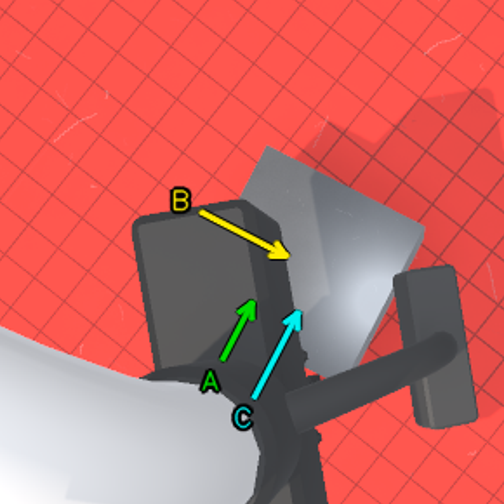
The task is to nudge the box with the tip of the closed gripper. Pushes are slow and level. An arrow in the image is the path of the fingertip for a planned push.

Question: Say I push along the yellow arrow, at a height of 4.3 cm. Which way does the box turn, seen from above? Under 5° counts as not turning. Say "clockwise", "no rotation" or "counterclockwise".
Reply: no rotation
